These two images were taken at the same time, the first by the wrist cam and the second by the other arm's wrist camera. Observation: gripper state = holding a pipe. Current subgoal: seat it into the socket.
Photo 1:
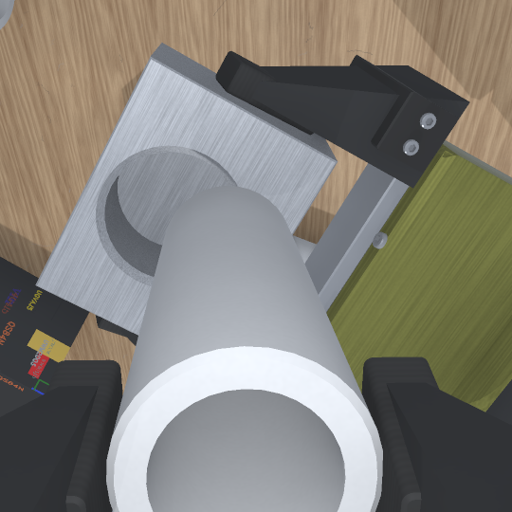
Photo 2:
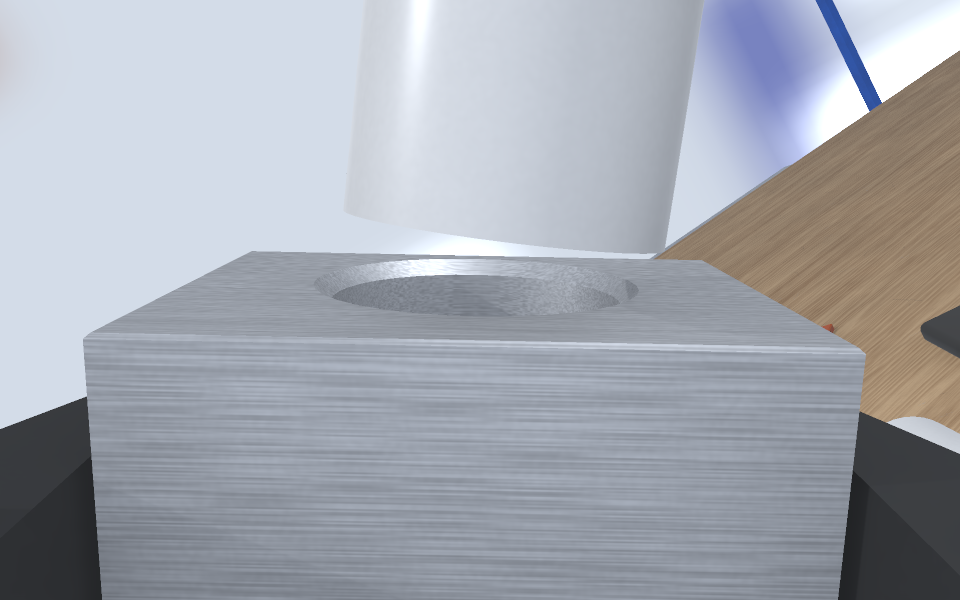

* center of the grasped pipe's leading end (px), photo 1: [228, 249]
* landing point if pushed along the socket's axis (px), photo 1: [228, 238]
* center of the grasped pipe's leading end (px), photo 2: [503, 228]
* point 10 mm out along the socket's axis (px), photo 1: [168, 232]
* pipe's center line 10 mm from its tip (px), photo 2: [516, 128]
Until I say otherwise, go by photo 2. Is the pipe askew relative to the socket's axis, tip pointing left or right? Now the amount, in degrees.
6 deg left
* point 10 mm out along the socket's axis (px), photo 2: [478, 199]
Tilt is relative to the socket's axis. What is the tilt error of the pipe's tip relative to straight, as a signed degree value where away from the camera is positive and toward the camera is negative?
-2°
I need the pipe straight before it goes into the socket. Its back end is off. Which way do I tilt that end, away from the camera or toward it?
Toward the camera.
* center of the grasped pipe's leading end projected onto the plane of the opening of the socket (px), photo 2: [501, 308]
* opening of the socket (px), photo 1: [171, 220]
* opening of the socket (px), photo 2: [476, 282]
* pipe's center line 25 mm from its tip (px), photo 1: [230, 276]
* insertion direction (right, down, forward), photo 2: [-0.02, 0.98, 0.19]
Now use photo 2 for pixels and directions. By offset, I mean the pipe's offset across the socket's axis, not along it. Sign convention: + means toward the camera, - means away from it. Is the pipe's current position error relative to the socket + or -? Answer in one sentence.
The error is +.
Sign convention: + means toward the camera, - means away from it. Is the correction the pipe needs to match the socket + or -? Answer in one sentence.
The correction is -.
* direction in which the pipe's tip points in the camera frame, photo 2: [-0.12, 0.98, 0.16]
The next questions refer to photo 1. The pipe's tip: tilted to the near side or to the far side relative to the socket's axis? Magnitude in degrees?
6 deg to the far side
